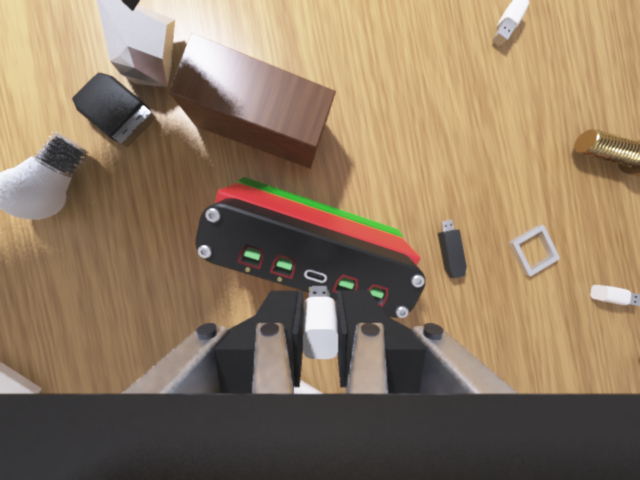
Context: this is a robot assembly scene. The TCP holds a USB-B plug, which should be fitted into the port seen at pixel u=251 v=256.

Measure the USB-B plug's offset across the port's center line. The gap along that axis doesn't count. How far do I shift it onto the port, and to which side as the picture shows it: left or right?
31.3 mm to the left
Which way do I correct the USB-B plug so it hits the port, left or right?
left
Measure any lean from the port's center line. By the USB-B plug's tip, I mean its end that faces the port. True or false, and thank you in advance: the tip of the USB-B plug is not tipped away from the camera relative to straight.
False
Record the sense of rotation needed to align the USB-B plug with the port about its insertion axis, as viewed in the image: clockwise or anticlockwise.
clockwise
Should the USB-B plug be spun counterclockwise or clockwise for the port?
Clockwise
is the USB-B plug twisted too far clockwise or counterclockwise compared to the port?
counterclockwise
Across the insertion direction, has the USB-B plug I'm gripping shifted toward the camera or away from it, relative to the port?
It has shifted away from the camera.
